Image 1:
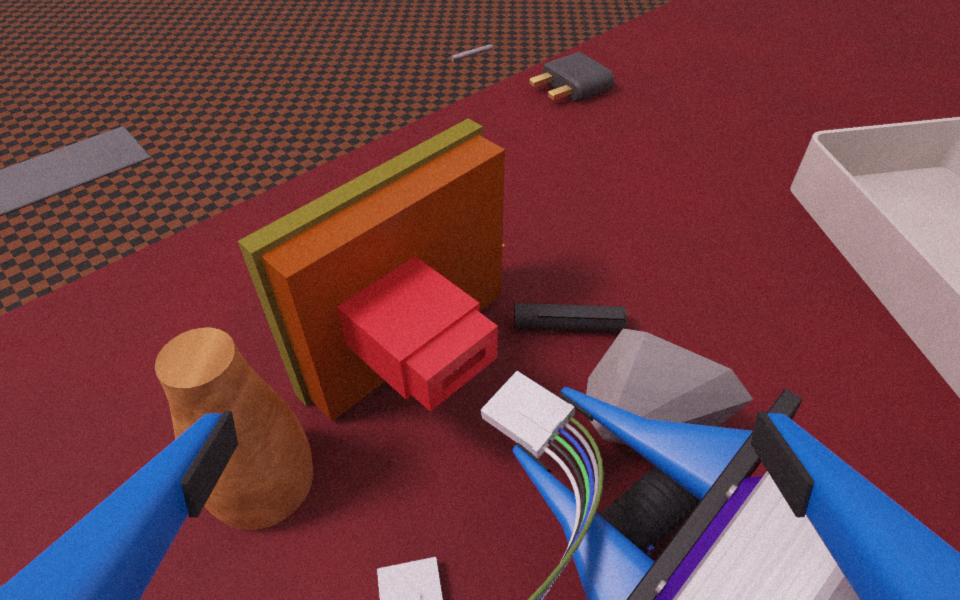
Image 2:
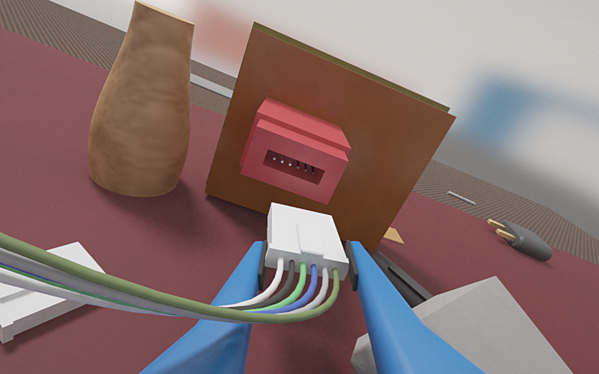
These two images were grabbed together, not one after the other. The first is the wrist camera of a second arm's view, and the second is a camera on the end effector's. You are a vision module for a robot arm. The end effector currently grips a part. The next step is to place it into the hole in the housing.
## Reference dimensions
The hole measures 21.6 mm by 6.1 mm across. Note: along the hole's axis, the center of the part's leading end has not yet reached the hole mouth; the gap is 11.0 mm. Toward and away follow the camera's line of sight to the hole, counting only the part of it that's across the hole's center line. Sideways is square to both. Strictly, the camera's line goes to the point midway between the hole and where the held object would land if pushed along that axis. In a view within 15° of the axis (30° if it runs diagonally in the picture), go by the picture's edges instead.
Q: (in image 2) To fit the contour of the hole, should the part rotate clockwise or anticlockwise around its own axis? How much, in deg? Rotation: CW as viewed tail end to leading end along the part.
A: clockwise, 5.0 degrees
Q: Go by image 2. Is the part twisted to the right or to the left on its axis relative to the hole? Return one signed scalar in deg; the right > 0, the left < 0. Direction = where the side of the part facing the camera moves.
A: -5.0
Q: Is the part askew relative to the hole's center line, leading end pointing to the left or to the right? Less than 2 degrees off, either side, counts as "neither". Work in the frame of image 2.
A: left
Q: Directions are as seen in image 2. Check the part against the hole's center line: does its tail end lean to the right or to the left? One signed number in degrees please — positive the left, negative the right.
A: -4.9
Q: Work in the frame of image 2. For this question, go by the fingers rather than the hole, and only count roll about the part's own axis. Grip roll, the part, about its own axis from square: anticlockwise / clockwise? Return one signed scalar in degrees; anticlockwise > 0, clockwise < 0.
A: -16.7
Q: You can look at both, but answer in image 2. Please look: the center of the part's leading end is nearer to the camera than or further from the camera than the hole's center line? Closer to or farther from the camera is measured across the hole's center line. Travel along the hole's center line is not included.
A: further
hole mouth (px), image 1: [464, 368]
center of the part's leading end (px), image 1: [499, 393]
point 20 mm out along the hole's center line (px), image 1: [504, 401]
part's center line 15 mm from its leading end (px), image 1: [531, 415]
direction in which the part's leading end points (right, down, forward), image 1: [-0.76, -0.45, 0.47]
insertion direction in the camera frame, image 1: [-0.71, -0.51, 0.49]
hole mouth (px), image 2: [293, 167]
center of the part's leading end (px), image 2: [299, 215]
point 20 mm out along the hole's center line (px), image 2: [292, 191]
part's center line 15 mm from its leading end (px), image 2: [304, 241]
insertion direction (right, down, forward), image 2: [0.00, -0.42, 0.91]
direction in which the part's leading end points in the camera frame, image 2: [-0.08, -0.42, 0.91]
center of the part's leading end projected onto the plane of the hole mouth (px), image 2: [299, 200]
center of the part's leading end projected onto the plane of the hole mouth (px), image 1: [478, 376]
